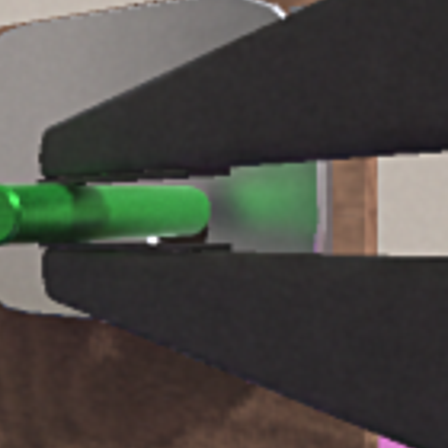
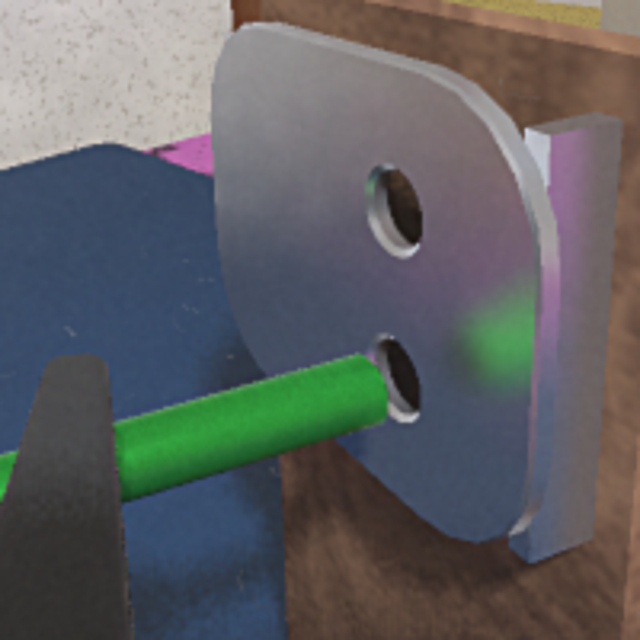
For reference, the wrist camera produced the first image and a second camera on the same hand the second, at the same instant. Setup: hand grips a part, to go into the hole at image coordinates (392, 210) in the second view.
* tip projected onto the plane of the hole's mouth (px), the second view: (418, 373)

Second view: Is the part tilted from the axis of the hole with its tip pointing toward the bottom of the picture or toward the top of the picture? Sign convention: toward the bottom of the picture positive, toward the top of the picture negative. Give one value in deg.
0.4
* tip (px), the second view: (371, 387)
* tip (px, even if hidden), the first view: (187, 210)
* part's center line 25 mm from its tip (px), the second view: (149, 453)
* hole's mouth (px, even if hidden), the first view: (176, 101)
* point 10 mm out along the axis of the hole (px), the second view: (309, 230)
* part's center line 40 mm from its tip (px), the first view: (34, 214)
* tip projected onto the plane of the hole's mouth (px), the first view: (205, 209)
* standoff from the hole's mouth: 5.9 mm
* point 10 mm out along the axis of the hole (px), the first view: (144, 97)

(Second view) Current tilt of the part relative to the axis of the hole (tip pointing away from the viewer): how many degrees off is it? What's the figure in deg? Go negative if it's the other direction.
0.2

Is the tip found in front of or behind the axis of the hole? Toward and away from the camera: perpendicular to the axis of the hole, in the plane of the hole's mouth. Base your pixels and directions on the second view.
behind

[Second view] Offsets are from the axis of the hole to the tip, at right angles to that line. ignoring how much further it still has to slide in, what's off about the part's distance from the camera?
it's too far

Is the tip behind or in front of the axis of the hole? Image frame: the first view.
in front

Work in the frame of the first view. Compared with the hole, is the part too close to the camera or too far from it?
Too close
